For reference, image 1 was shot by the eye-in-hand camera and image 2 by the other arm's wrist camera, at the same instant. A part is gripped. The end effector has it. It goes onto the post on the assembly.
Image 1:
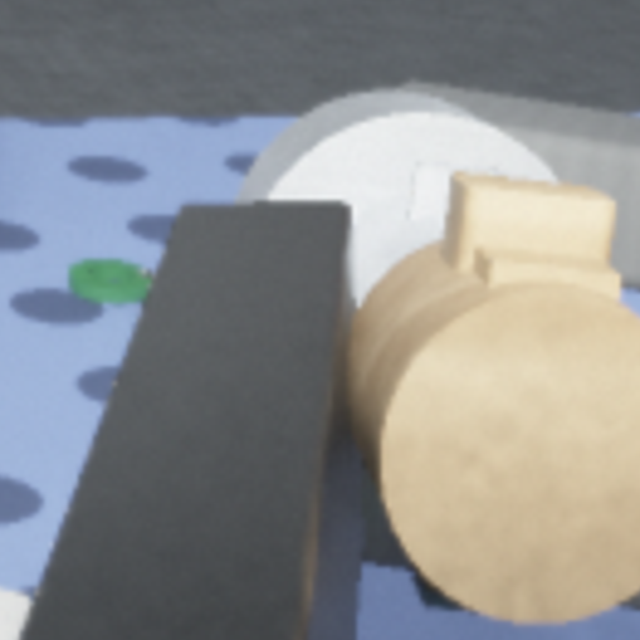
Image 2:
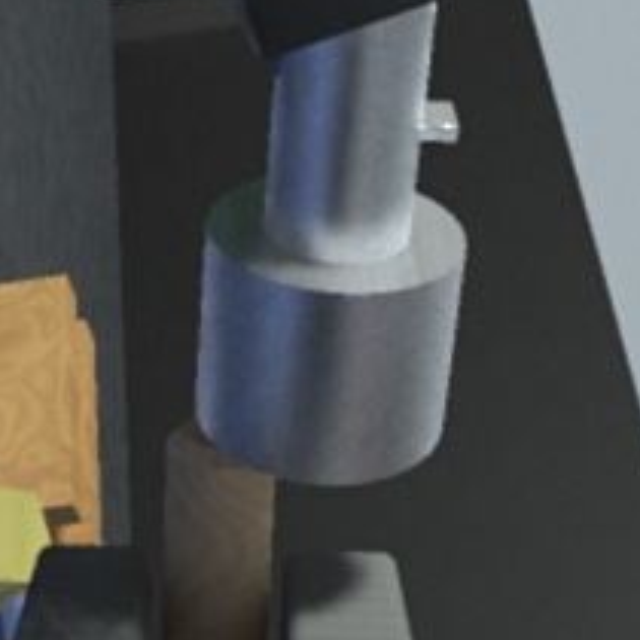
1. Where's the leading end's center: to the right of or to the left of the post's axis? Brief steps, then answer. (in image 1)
Leading end at [386, 251], post at [374, 372]
Gap along the axis ≈ 1.5 mm
Pushed straight on, it lands at [387, 248]
Its miss has a component of 12.6 px to the right
Scale that way ≈ 16.13 px/mm
Offset = 12.6 / 16.13 = 0.8 mm
So: right

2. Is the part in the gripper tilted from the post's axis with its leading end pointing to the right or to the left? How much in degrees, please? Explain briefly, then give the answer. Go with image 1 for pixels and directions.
Leading end at [386, 251]
50 mm back along its center line: [511, 411]
If it were straight, that would be at [341, 418]
The difference has a component of 169.7 px to the right
At about 23.6 px/mm, that's 169.7 / 23.6 = 7.2 mm
Its back end leans asin(7.2 / 50) = 8° that way, so its leading end points to the left
So: left, 8°

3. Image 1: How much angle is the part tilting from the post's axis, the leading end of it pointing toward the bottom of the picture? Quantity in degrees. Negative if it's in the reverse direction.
0

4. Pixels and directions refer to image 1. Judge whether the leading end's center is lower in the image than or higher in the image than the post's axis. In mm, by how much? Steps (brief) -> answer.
Leading end at [386, 251], post at [374, 372]
Gap along the axis ≈ 1.5 mm
Pushed straight on, it lands at [387, 248]
Its miss has a component of 124.7 px toward the top of the picture
Scale that way ≈ 16.2 px/mm
Offset = 124.7 / 16.2 = 7.7 mm
So: higher, 7.7 mm
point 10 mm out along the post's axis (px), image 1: [367, 405]
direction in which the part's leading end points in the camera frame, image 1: [-0.16, 0.03, 0.99]
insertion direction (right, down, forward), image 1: [-0.01, 0.03, 1.00]
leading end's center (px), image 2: [318, 413]
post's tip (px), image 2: [221, 430]
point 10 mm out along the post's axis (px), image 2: [226, 314]
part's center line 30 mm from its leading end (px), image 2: [351, 66]
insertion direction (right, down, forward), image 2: [-0.05, 0.96, 0.28]
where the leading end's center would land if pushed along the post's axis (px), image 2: [317, 431]

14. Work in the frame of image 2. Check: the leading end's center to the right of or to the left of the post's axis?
right
